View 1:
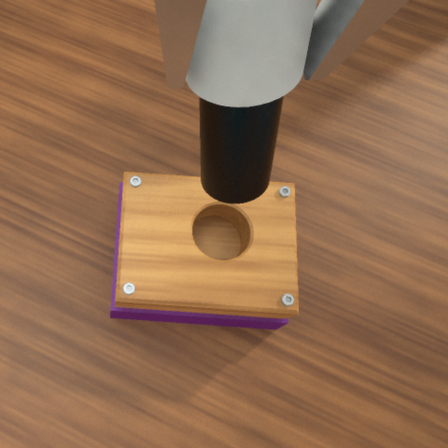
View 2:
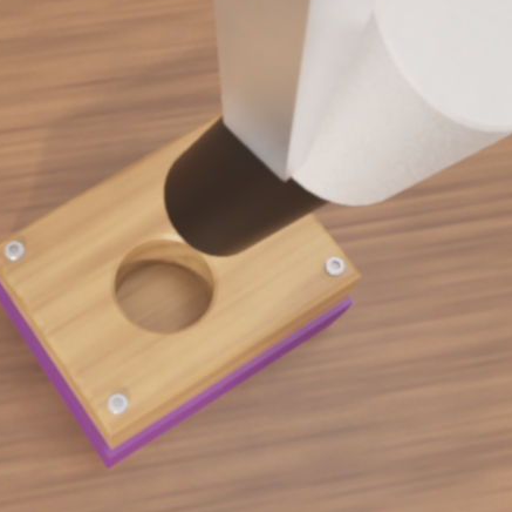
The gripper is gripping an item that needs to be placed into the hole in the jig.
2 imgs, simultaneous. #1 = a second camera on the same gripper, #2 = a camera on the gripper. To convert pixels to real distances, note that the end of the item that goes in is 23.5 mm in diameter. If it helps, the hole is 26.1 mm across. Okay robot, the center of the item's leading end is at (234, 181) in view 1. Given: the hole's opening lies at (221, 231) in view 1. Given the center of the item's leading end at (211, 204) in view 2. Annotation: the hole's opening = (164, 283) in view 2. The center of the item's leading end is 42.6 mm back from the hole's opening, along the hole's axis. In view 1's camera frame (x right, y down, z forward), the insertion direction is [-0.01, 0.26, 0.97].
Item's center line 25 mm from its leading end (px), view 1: (238, 127)
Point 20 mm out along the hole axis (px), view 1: (233, 216)
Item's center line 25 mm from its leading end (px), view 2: (273, 158)
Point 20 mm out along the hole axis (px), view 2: (169, 249)
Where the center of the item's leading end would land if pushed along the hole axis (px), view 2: (192, 285)
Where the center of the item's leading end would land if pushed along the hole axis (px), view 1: (209, 220)
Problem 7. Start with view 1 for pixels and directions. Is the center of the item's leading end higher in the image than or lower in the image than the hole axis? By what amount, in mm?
5.0 mm higher
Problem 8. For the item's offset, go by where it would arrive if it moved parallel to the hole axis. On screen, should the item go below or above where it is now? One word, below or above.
below
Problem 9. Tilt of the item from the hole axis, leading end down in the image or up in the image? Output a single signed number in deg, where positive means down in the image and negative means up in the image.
19
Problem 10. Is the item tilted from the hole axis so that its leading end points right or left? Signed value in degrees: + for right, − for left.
10
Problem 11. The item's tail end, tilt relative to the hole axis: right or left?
Left
